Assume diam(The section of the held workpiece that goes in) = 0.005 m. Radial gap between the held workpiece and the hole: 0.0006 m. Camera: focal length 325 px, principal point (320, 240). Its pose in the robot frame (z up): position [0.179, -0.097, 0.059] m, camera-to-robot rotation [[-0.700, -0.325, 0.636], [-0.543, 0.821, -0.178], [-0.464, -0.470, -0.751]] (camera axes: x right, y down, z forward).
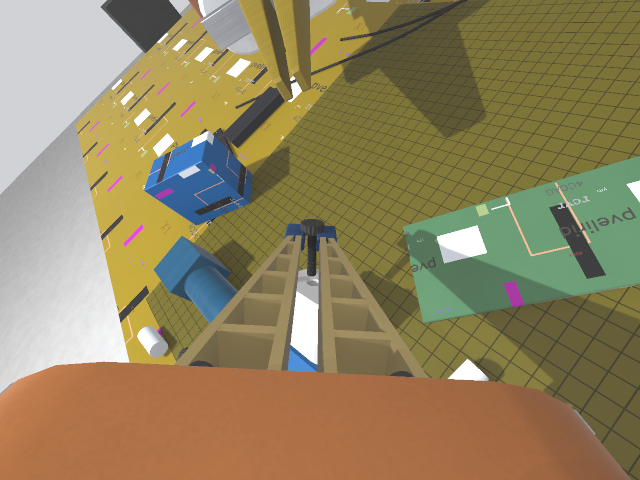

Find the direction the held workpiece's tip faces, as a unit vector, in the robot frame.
[-0.03, 0.70, -0.71]
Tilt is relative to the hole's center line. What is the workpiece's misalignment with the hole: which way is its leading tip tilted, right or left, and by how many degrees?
Right, 2 degrees
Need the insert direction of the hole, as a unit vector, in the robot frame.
[0.00, 0.72, -0.69]
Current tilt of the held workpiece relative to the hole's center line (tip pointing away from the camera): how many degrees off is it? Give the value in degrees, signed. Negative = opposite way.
0
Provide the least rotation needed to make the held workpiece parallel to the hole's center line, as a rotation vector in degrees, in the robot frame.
[2, -1, -1]
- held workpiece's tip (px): (311, 274)
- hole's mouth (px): (313, 282)
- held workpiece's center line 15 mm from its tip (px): (312, 249)
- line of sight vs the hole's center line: 59 deg
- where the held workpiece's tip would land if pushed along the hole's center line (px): (311, 281)
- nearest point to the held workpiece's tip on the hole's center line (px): (314, 275)
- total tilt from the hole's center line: 2 deg
